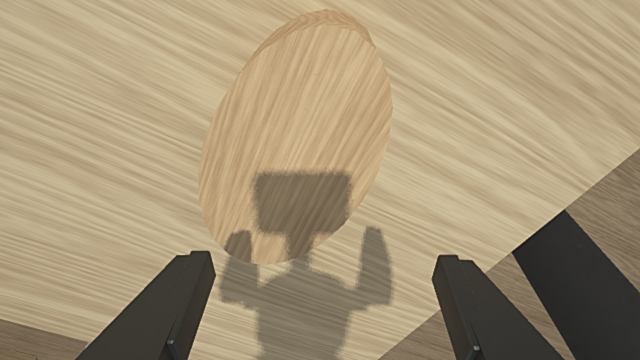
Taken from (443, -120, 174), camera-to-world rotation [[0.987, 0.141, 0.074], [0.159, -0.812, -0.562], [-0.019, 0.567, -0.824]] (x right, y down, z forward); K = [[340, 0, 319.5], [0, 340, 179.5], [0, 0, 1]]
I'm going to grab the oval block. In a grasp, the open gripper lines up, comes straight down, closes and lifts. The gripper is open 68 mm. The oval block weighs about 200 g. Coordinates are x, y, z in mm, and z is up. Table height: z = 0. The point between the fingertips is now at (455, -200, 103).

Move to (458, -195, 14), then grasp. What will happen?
A finger hits the oval block on the way in.
